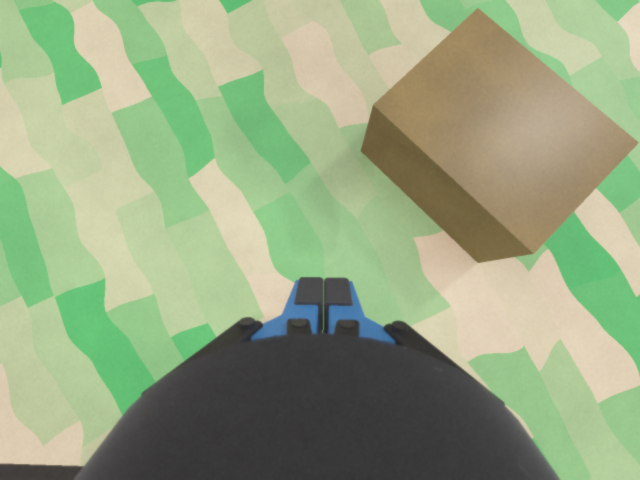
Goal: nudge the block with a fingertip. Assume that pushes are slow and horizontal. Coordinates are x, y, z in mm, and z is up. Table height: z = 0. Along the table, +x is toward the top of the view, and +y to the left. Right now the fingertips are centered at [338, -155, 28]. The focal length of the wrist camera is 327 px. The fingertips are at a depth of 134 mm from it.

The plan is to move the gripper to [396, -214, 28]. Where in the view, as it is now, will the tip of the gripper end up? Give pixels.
[458, 167]

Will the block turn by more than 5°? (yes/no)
no

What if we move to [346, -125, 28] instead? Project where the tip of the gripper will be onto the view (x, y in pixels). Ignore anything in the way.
[249, 283]
